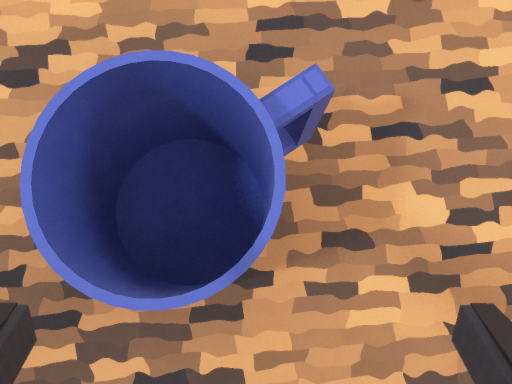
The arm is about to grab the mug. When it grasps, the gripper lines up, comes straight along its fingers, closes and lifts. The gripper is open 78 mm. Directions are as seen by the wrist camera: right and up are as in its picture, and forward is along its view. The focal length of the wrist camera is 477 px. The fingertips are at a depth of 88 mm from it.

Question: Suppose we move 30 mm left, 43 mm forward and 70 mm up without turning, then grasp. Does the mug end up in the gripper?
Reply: No
